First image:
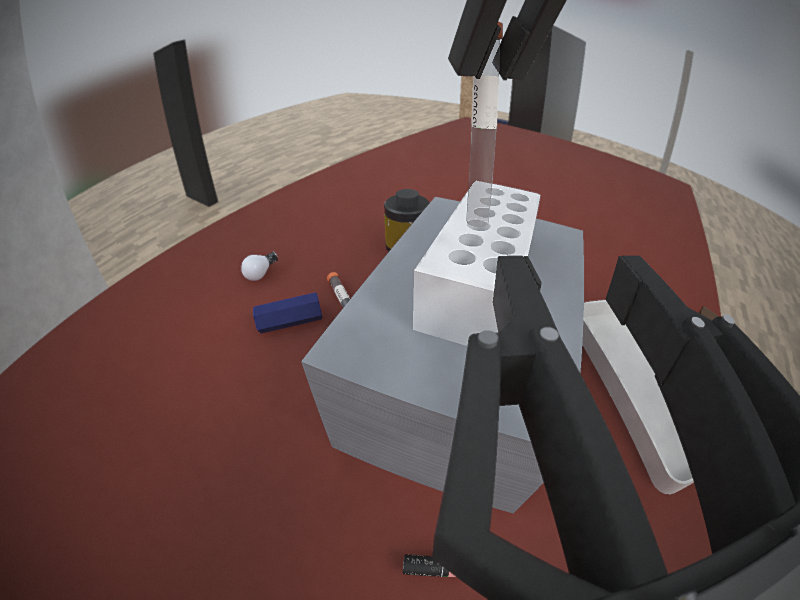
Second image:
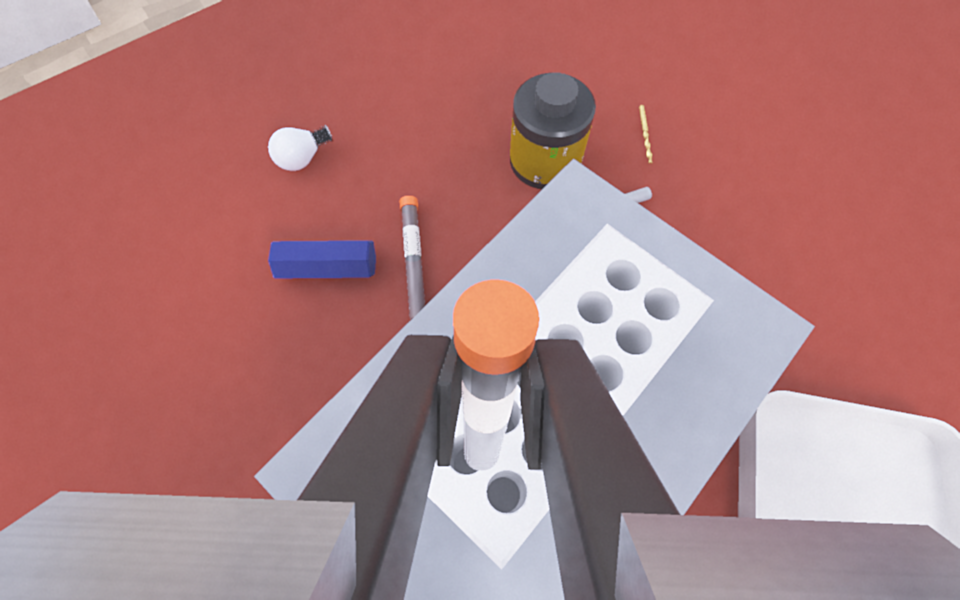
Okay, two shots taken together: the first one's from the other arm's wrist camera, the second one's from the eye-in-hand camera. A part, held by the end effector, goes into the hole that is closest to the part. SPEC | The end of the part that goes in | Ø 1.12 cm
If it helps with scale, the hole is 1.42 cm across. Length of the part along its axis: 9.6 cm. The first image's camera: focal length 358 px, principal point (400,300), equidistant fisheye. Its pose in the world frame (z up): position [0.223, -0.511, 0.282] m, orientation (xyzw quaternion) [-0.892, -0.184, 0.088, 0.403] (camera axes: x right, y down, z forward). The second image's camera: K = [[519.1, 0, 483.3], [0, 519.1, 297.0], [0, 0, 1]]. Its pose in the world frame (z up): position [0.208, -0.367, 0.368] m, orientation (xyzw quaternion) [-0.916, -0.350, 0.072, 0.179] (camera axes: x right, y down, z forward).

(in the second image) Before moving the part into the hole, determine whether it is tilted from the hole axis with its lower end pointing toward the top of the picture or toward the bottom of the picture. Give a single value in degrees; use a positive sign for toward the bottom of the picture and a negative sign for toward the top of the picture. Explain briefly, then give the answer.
Lower end at (481,453)
50 mm back along its center line: (486,405)
If it were straight, that would be at (479,430)
The difference has a component of 25.0 px toward the top of the picture
At about 4.41 px/mm, that's 25.0 / 4.41 = 5.7 mm
Its rear end leans asin(5.7 / 50) = 7° that way, so its lower end points toward the bottom of the picture
=> 7
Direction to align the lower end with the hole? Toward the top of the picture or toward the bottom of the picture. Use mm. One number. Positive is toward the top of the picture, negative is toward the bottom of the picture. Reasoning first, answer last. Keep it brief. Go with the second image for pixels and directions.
Lower end at (481,453), hole at (466,453)
Gap along the axis ≈ 19.8 mm
Pushed straight in, it lands at (482,458)
Its miss has a component of 5.0 px toward the bottom of the picture
Scale that way ≈ 2.95 px/mm
Offset = 5.0 / 2.95 = 1.7 mm
=> 1.7
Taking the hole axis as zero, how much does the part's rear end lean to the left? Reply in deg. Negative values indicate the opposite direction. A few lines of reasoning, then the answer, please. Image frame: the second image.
Lower end at (481,453)
50 mm back along its center line: (486,405)
If it were straight, that would be at (479,430)
The difference has a component of 7.1 px to the right
At about 4.35 px/mm, that's 7.1 / 4.35 = 1.6 mm
Its rear end leans asin(1.6 / 50) = 2° that way, so its lower end points to the left
=> -2
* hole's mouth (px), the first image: (462,256)
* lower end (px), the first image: (477,223)
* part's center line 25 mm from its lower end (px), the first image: (481,174)
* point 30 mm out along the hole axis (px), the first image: (467,204)
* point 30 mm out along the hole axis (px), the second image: (463,443)
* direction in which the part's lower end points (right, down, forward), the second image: [-0.03, 0.48, 0.88]
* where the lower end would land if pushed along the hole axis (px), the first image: (472,256)
